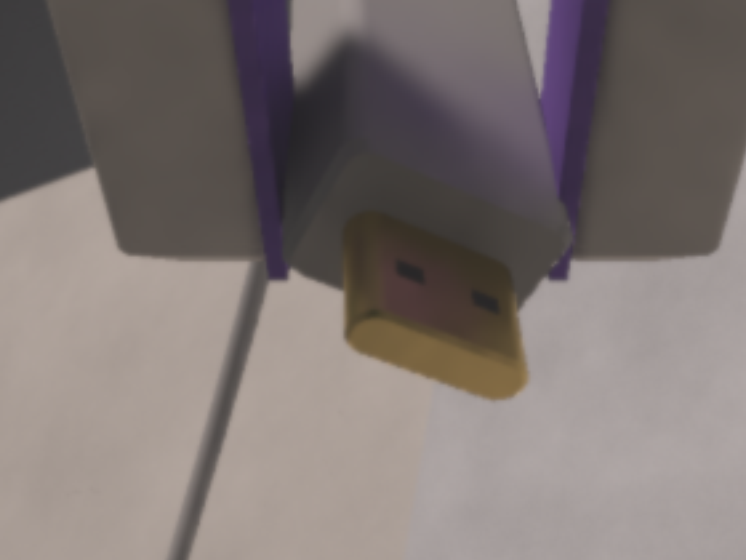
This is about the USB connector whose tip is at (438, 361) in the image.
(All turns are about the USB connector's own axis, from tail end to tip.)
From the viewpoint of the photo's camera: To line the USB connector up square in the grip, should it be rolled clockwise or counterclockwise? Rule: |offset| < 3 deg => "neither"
counterclockwise

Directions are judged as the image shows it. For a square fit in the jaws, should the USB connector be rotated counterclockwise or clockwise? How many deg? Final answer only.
29 deg counterclockwise
